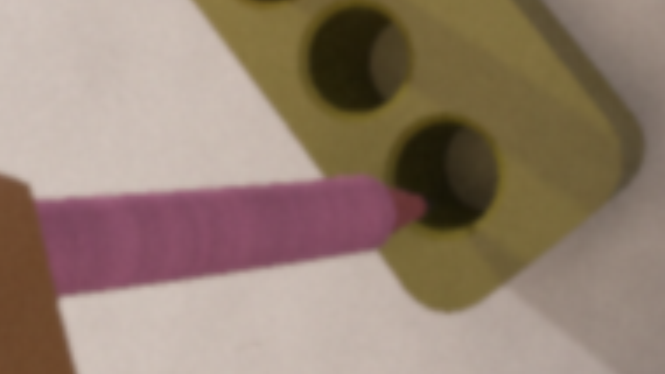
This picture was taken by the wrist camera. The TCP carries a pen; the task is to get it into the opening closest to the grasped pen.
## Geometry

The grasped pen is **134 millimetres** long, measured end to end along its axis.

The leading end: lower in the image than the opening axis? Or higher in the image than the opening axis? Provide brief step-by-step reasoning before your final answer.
Leading end at (432, 205), opening at (444, 177)
Gap along the axis ≈ 2.3 mm
Pushed straight in, it lands at (436, 203)
Its miss has a component of 26.6 px down in the image
Scale that way ≈ 7.09 px/mm
Offset = 26.6 / 7.09 = 3.8 mm
So: Lower
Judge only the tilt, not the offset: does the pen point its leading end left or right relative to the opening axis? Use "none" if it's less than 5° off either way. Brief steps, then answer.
Leading end at (432, 205)
50 mm back along its center line: (195, 233)
If it were straight, that would be at (310, 247)
The difference has a component of 123.1 px left
At about 8.61 px/mm, that's 123.1 / 8.61 = 14.3 mm
Its tail end leans asin(14.3 / 50) = 17° that way, so its leading end points right
So: Right
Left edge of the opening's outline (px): (391, 176)
